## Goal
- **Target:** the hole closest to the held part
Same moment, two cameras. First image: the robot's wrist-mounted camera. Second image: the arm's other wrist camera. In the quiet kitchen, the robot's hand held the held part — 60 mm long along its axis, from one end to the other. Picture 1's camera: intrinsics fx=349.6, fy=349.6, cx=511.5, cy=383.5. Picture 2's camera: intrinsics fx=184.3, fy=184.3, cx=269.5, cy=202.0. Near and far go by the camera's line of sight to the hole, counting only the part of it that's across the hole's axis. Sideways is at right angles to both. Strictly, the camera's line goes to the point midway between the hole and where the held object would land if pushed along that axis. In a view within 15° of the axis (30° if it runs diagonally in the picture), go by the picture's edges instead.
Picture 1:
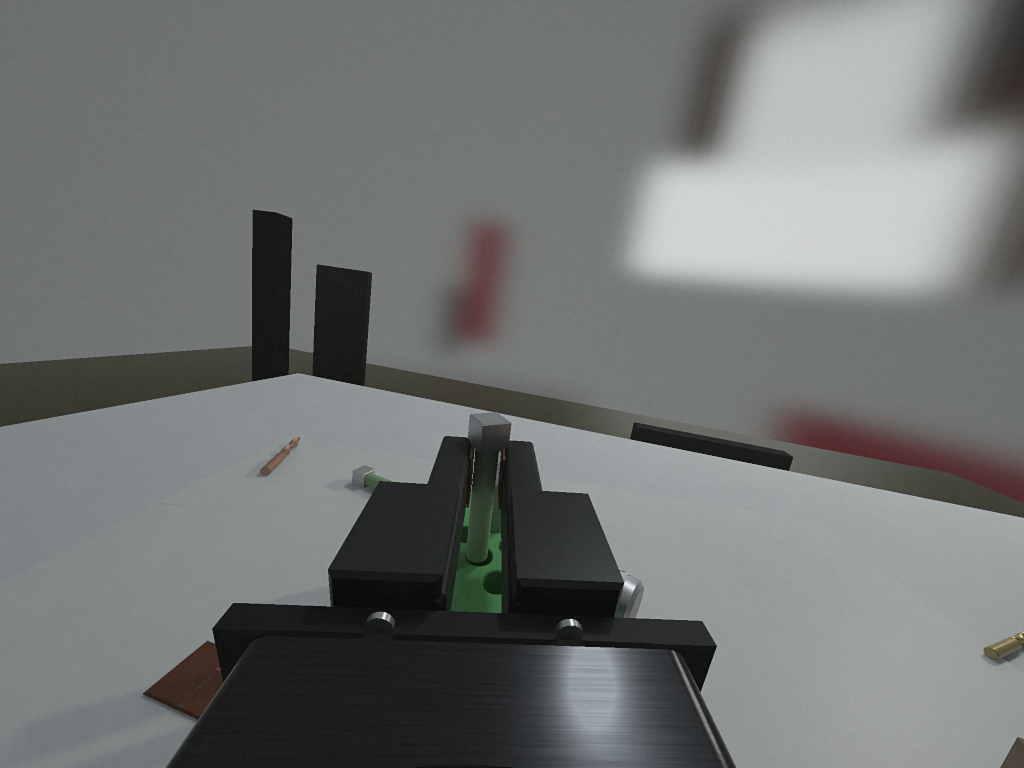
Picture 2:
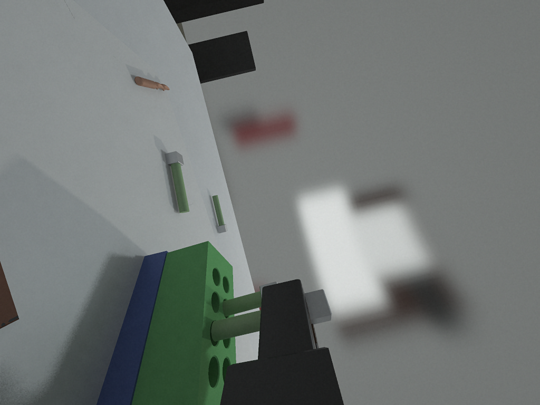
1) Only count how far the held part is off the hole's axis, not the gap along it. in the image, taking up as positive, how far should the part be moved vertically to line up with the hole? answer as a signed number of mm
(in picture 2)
-0.9 mm

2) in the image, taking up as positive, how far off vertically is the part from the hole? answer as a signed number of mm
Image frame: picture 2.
+0.9 mm

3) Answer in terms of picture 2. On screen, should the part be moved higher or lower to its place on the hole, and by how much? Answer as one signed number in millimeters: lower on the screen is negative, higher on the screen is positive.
-0.9 mm
